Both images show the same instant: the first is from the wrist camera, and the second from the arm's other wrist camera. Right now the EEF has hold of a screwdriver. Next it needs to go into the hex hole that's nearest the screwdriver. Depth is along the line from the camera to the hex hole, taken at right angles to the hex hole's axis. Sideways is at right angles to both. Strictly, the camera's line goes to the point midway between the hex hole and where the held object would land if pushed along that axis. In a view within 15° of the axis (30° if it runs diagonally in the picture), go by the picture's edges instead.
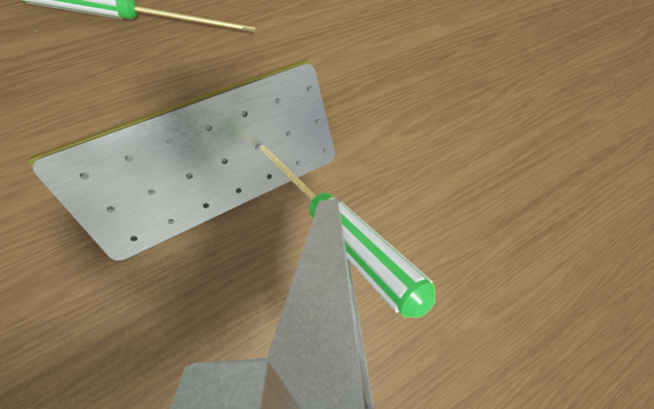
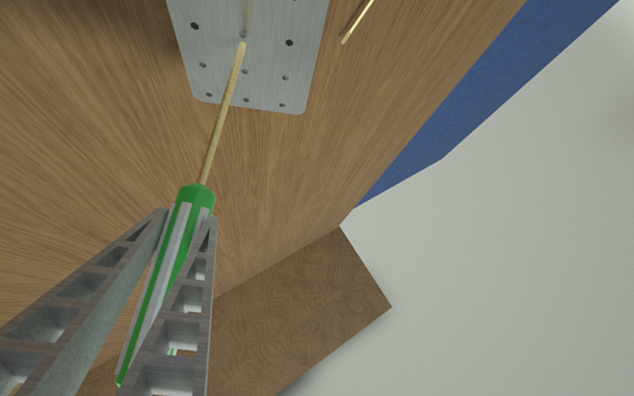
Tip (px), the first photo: (262, 147)
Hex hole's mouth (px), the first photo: (257, 147)
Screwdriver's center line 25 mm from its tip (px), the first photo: (275, 159)
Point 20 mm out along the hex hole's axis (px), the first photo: (266, 154)
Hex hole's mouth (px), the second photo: (243, 34)
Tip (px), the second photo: (242, 44)
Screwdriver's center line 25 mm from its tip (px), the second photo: (232, 79)
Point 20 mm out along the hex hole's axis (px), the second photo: (238, 62)
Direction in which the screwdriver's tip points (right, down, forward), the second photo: [0.11, -0.91, 0.40]
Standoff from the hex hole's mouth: 4.3 mm
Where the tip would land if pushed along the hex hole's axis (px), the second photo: (243, 38)
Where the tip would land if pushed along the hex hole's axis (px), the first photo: (260, 145)
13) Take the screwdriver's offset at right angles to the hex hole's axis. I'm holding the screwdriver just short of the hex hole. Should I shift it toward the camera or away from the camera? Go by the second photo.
I should shift it toward the camera.
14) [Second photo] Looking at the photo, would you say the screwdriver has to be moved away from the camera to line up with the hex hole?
No
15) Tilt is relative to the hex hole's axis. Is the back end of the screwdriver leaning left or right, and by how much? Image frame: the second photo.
Left, 5°
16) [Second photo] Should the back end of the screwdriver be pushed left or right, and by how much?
Right, 5°
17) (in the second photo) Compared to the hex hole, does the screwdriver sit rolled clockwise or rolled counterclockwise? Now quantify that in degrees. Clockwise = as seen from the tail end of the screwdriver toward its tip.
Can't tell exactly from this view: somewhere between 28° clockwise and 10° counterclockwise. A closer look or another angle would help.
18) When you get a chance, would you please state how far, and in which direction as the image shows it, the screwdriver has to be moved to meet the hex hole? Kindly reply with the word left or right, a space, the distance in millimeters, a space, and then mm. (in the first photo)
left 1.9 mm
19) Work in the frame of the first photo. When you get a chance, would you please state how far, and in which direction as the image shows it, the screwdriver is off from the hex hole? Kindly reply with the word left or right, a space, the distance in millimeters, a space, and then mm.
right 1.9 mm
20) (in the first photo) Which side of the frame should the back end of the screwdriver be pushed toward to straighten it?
Left
